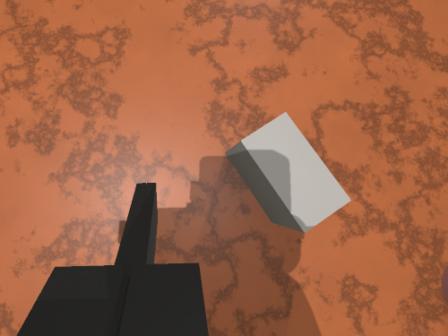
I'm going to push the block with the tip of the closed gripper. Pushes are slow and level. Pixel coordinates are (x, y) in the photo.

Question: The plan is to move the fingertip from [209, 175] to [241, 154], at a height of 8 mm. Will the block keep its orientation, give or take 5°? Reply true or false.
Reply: false
